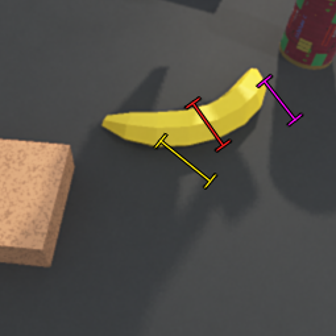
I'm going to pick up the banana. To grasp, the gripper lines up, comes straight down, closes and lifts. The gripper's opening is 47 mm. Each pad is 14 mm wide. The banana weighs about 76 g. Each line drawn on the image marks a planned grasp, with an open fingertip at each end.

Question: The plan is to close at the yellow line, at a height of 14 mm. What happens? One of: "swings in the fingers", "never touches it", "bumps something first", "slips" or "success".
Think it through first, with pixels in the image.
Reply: Open fingertips: [160, 141] and [210, 181]
Way in: a finger hits the banana at [166, 127].
Answer: bumps something first
